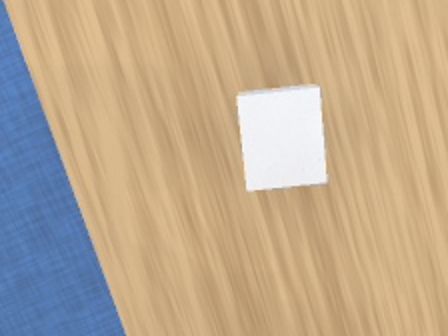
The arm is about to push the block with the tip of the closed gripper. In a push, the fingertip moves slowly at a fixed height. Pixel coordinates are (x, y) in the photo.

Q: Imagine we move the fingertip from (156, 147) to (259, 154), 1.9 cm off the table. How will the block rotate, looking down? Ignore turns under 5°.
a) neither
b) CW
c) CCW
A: c
